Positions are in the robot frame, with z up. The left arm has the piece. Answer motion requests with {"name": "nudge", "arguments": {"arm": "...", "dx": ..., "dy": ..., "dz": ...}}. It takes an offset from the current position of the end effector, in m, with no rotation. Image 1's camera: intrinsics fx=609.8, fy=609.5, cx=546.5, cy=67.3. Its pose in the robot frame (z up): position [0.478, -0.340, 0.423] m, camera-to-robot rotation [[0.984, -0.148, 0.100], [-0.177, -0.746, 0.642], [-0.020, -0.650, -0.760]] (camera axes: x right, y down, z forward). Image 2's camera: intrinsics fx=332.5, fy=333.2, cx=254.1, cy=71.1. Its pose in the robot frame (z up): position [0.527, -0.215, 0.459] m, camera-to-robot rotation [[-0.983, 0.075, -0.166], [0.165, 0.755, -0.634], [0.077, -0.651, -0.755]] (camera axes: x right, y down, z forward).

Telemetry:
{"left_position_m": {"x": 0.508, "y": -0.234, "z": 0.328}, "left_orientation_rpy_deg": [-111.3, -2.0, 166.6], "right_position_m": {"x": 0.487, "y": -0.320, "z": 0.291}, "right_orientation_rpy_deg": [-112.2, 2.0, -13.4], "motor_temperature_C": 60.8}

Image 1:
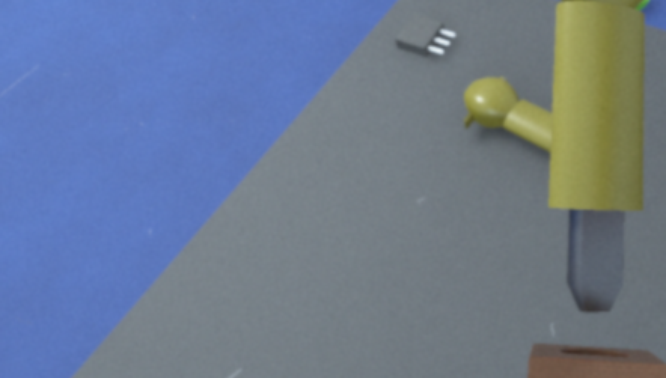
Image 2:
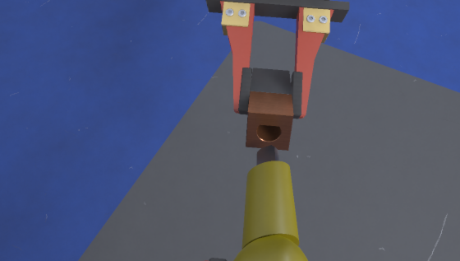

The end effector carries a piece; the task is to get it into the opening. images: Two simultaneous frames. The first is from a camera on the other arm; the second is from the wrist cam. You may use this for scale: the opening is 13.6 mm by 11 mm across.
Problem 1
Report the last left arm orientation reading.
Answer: [-111.3, -2.0, 166.6]

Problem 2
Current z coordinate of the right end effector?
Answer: 0.291
